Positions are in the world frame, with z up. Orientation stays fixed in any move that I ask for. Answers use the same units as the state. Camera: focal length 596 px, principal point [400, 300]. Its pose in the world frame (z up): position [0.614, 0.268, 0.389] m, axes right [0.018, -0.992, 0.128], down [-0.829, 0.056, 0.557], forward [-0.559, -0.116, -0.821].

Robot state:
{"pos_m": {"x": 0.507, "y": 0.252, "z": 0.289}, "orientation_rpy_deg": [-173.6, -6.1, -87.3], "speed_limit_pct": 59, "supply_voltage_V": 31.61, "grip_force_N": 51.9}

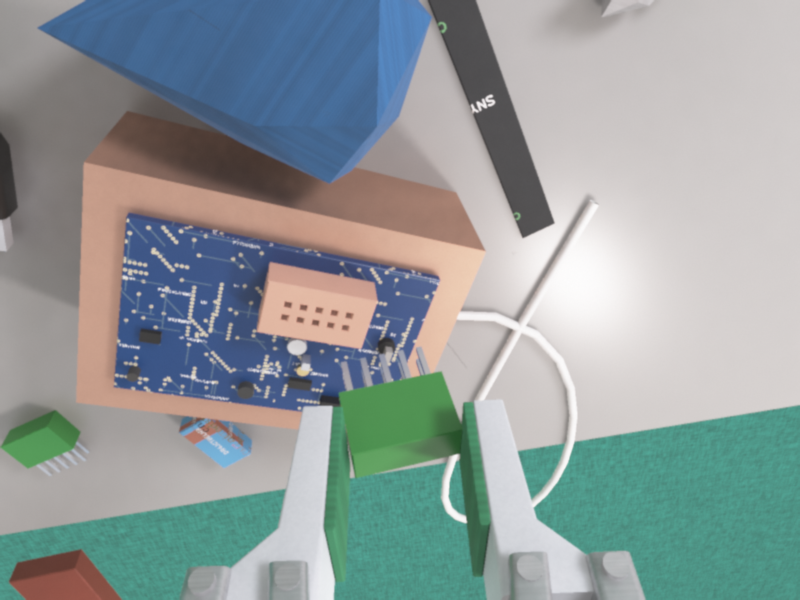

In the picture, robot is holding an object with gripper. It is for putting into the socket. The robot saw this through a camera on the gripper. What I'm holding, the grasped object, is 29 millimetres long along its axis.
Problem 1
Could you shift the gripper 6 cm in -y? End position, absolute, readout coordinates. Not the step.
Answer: {"x": 0.507, "y": 0.192, "z": 0.289}

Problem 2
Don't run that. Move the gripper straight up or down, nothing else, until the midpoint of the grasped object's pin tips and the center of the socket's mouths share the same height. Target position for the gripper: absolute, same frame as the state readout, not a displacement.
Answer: {"x": 0.507, "y": 0.252, "z": 0.251}
